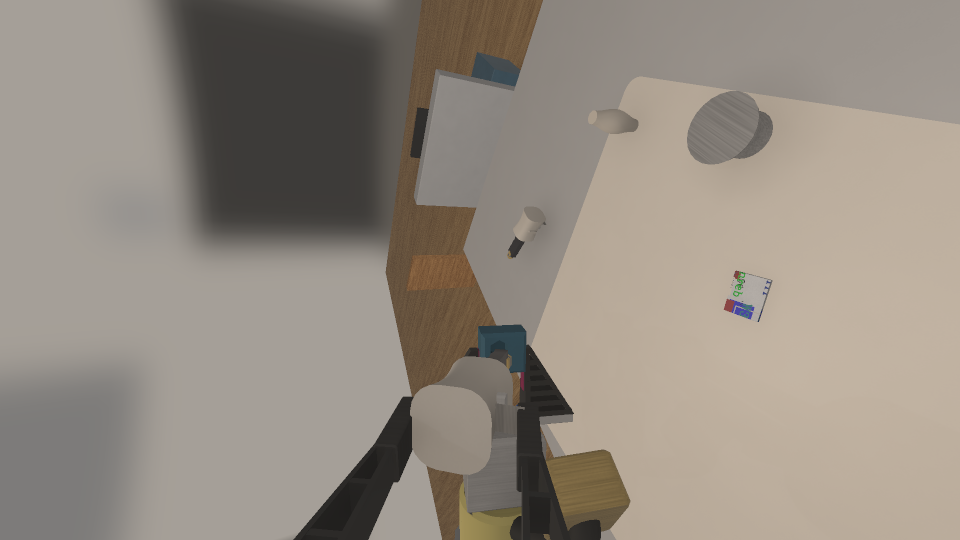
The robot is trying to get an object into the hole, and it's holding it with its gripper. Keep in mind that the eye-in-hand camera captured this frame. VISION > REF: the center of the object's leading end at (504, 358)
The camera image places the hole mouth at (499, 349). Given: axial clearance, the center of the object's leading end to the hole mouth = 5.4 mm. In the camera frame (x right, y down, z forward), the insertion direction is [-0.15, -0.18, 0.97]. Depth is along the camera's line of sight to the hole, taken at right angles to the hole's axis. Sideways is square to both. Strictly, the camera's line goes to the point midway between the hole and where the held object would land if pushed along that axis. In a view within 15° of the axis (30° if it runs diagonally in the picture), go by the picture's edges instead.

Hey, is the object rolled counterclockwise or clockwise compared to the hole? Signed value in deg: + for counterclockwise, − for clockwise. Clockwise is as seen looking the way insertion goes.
0

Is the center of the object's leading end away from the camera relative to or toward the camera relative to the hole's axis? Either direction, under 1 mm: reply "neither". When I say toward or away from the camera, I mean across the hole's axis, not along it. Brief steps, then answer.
Tip at (504, 358), hole at (499, 349)
Gap along the axis ≈ 5.4 mm
Pushed straight in, it lands at (502, 355)
Its miss has a component of 6.1 px away from the camera
Scale that way ≈ 1.52 px/mm
Offset = 6.1 / 1.52 = 4.0 mm
Answer: Away

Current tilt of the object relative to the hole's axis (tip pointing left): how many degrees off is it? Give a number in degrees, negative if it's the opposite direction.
-18

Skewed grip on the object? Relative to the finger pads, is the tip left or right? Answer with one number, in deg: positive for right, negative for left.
+10

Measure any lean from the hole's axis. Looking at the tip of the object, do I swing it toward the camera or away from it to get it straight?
Toward
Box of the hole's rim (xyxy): [490, 340, 508, 359]
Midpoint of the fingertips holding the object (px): (469, 414)
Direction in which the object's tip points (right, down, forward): [0.26, -0.03, 0.96]
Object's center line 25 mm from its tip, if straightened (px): (514, 378)
